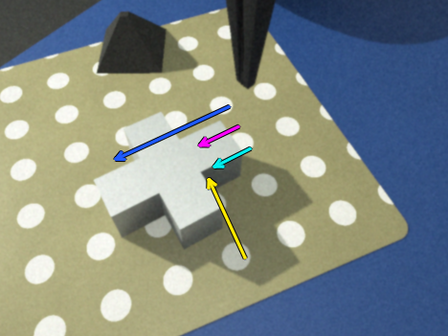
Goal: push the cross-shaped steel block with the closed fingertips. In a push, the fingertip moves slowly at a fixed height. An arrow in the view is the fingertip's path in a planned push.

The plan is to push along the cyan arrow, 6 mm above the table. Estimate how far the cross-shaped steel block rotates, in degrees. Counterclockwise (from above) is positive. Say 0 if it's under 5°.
0
